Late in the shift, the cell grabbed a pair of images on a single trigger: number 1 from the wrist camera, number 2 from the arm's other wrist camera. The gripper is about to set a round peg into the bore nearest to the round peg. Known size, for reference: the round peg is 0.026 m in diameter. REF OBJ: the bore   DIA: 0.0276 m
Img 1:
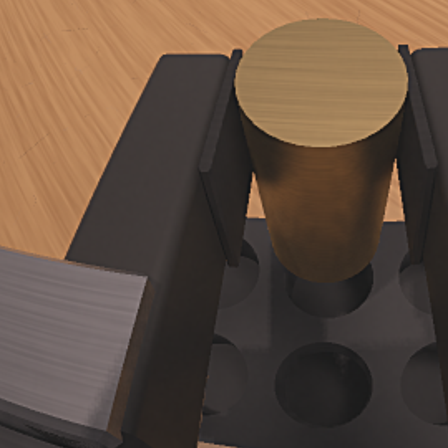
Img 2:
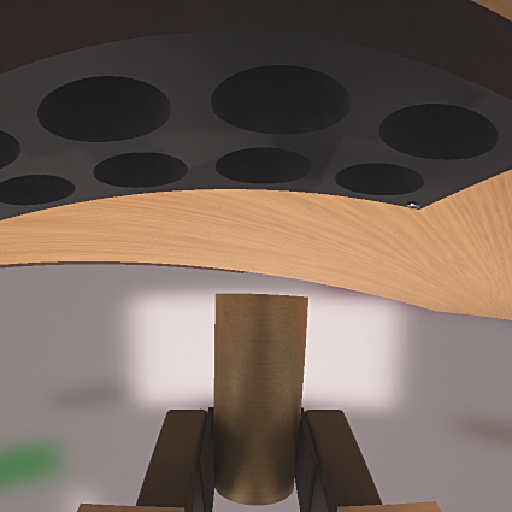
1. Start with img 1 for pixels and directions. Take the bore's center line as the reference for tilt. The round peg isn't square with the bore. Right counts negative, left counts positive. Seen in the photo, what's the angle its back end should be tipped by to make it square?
2°
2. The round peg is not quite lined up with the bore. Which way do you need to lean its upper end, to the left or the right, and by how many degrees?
To the left, 2°
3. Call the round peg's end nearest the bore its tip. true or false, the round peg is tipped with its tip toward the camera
true
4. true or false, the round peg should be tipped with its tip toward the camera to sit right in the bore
false
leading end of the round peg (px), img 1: [325, 234]
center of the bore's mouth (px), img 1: [328, 276]
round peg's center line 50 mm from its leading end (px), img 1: [322, 112]
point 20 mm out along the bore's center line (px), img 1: [326, 258]
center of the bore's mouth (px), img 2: [263, 167]
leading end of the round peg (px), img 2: [262, 294]
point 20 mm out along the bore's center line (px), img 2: [264, 230]
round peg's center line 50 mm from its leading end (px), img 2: [255, 458]
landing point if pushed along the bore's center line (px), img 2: [261, 168]
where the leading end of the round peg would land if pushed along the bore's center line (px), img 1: [330, 275]
